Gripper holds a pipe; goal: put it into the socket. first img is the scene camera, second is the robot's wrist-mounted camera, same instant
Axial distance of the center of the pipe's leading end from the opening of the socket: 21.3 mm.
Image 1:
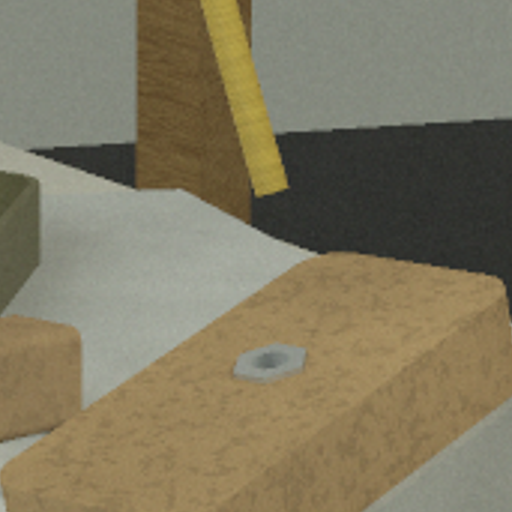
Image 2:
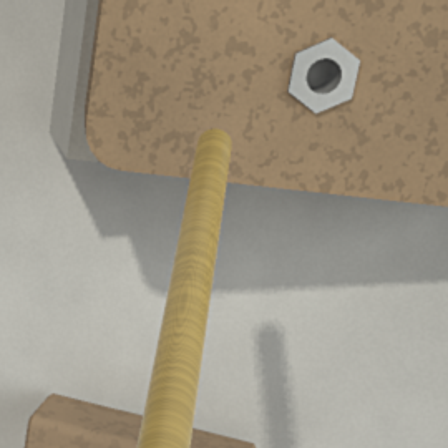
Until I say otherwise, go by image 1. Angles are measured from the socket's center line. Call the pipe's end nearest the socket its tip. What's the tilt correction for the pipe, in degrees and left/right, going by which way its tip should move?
5° left
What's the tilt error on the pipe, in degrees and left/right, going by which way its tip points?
5° right
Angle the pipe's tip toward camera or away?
away
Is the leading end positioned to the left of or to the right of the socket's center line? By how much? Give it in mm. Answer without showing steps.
Right, 5.9 mm
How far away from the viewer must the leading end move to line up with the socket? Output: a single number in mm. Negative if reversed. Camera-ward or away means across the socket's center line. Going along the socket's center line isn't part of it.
-23.8
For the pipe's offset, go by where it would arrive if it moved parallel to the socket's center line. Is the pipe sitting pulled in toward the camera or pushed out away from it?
Pushed out away from the camera, 23.8 mm.
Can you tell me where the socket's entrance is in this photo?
(270, 360)
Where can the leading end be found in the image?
(271, 191)
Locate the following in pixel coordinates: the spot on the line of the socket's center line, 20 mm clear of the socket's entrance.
(249, 256)
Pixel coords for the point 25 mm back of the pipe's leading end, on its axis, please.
(233, 53)
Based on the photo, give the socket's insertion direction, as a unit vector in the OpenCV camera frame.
[0.13, 0.84, 0.52]
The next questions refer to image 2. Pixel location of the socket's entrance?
(324, 76)
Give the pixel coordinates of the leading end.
(214, 144)
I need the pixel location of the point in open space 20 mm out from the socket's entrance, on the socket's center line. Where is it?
(349, 90)
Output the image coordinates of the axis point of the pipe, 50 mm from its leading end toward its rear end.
(190, 286)
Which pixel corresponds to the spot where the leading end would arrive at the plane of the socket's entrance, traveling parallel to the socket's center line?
(200, 125)
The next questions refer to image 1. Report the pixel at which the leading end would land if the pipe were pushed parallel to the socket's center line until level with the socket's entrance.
(292, 299)
